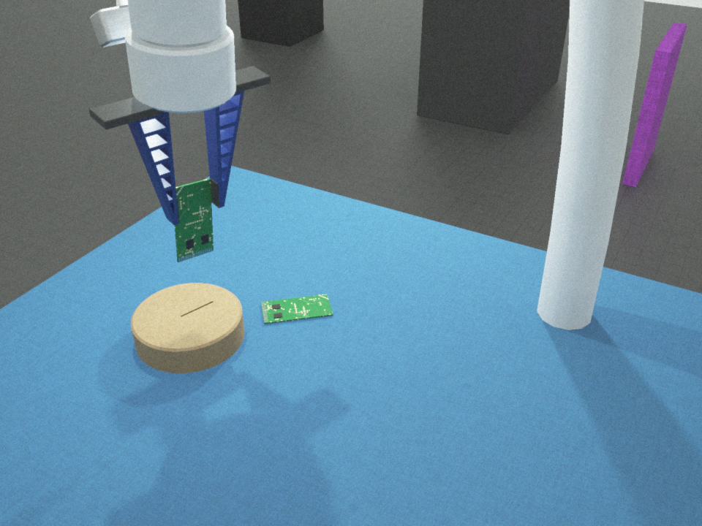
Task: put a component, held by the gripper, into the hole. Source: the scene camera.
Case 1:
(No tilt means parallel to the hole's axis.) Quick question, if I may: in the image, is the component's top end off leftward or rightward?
It is off 4° rightward.

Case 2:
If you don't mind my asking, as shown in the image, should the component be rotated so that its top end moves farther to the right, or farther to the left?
Its top end should move 4° farther to the left.

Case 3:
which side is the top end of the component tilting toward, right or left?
right

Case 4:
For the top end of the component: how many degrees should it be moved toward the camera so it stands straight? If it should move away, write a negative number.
+2°

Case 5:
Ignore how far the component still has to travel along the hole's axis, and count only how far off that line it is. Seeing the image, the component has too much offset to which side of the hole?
The right

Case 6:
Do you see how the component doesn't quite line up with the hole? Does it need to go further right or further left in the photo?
It needs to go further left.

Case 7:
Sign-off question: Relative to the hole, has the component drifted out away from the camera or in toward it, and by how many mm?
In toward the camera, 22.5 mm
